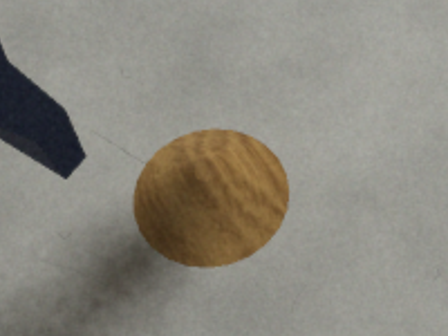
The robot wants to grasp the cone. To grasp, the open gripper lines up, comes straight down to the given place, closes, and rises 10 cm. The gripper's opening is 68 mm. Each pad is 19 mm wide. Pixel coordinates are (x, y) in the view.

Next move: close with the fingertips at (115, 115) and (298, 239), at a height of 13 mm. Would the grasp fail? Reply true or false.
true
